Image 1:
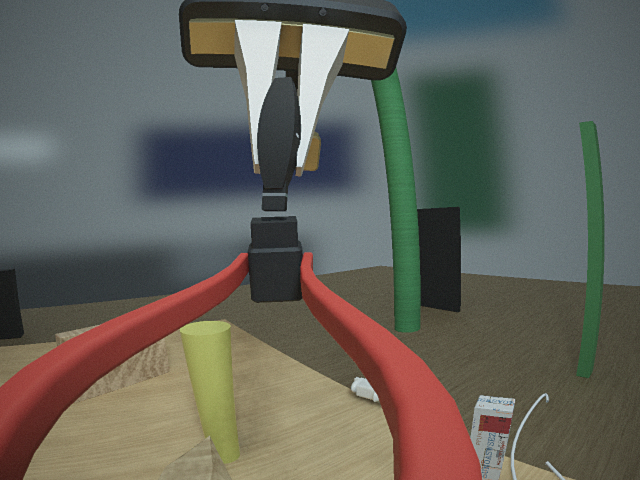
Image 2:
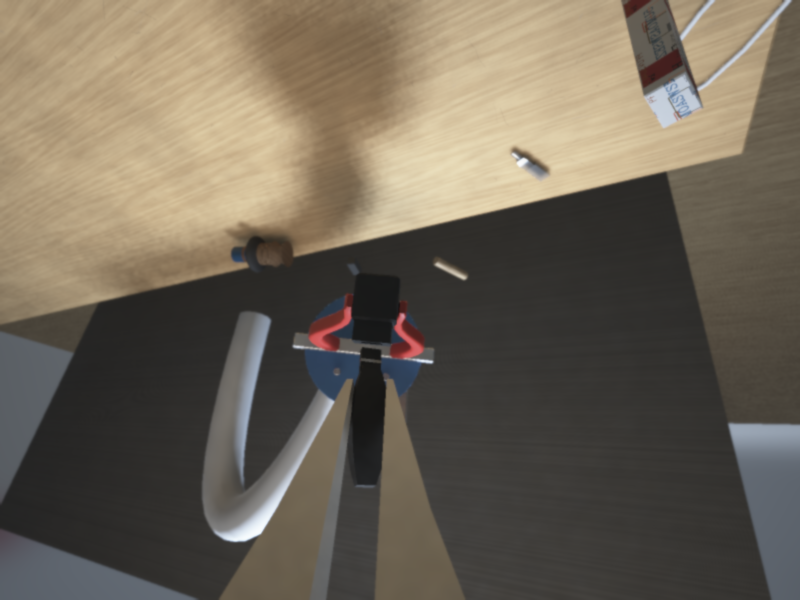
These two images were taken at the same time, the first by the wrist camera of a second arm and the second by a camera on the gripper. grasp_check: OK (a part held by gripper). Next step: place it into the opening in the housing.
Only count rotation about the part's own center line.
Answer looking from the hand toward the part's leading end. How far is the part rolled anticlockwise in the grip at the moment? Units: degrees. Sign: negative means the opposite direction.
-17.3
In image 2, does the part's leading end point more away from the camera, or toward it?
away
